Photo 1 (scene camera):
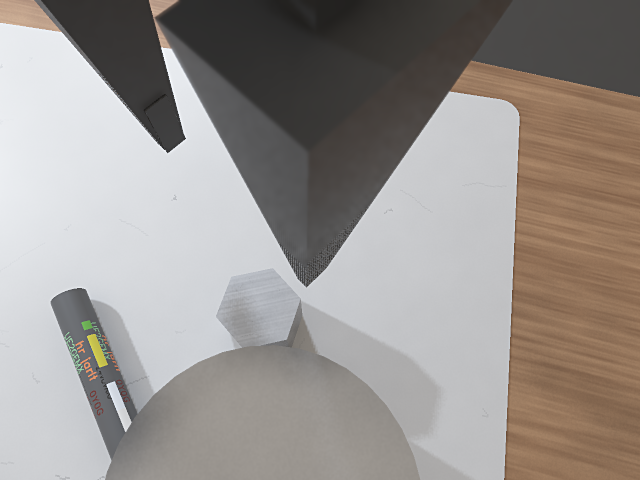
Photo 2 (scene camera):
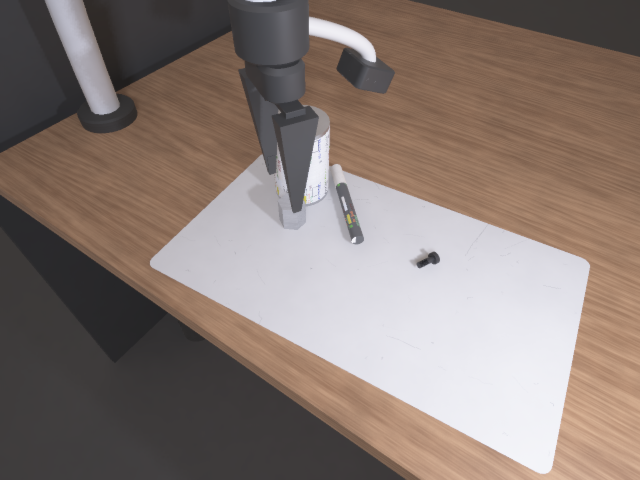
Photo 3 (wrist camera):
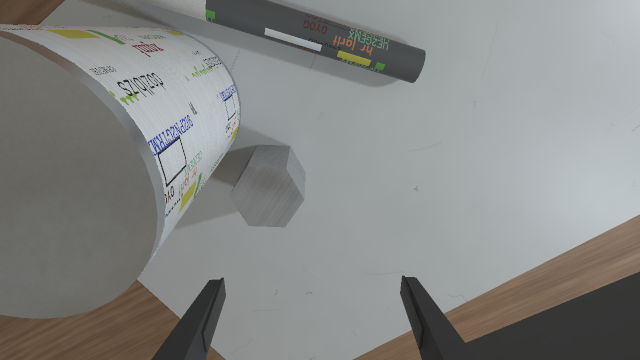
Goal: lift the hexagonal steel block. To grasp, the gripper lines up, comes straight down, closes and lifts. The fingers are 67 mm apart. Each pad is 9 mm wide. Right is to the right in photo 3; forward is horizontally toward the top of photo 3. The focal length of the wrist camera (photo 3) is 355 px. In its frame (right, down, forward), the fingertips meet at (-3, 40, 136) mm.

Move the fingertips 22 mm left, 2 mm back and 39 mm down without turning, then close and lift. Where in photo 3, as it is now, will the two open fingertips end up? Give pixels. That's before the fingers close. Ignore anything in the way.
(198, 237) and (337, 235)

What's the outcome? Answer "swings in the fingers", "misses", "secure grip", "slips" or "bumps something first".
misses

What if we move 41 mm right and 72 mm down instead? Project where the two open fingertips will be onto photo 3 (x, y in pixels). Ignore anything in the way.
(326, 201) and (443, 201)

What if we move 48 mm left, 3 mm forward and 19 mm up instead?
(61, 320) and (269, 317)

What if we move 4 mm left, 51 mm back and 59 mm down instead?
(249, 289) and (363, 287)

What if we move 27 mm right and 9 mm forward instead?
(294, 267) and (473, 265)

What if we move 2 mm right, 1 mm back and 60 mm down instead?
(254, 214) and (378, 213)

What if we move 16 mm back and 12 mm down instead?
(234, 297) and (390, 295)
